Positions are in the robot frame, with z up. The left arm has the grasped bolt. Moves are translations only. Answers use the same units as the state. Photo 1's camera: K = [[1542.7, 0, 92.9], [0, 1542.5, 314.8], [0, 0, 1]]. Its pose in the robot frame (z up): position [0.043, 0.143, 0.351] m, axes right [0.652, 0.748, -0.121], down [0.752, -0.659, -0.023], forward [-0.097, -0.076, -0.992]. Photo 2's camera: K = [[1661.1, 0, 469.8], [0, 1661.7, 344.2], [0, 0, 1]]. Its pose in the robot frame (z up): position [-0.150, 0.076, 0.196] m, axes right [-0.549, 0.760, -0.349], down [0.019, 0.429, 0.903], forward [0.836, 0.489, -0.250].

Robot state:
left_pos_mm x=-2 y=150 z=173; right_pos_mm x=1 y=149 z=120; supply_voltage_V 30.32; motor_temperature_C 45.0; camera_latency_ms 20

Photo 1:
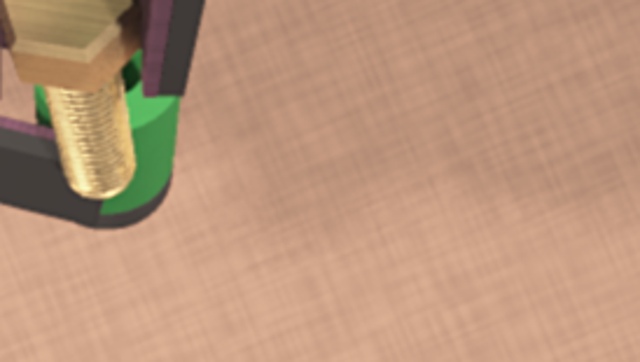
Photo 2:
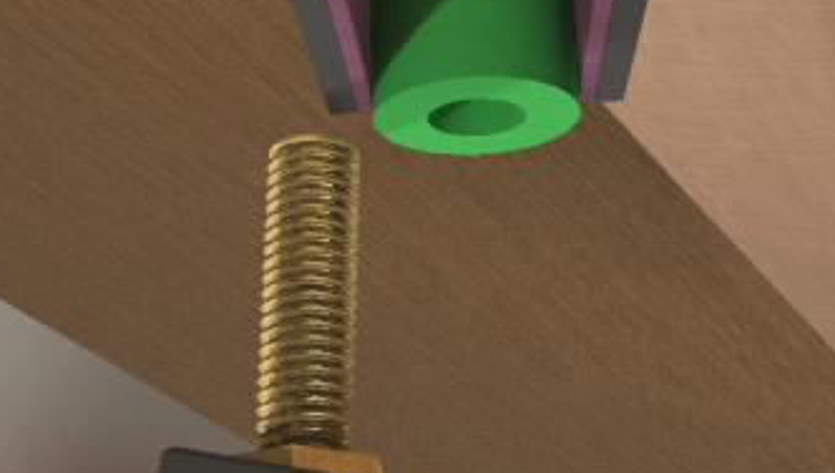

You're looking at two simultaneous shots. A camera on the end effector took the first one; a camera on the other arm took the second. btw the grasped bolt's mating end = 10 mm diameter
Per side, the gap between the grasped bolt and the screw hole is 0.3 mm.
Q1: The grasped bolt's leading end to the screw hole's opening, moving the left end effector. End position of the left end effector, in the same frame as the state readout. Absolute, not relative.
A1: x=-14 y=160 z=165
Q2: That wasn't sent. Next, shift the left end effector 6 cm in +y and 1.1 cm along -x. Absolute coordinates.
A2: x=-13 y=210 z=173
